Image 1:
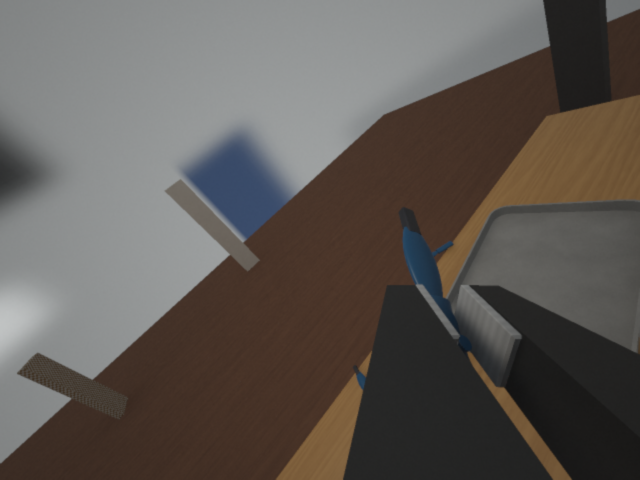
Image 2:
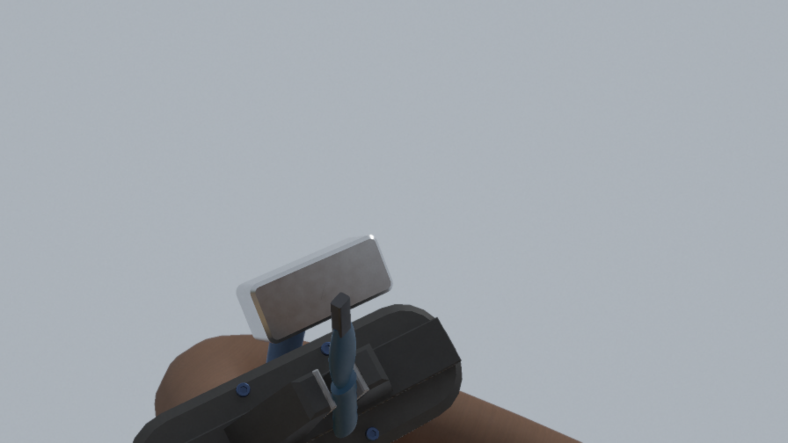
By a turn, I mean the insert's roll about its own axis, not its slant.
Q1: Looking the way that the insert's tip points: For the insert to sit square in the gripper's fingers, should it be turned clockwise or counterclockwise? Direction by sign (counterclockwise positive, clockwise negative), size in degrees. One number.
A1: 22

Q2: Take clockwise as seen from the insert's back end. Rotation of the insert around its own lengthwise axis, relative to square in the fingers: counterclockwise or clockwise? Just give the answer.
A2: clockwise

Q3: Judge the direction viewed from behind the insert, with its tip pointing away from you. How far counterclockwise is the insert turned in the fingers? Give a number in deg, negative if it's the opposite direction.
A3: -22
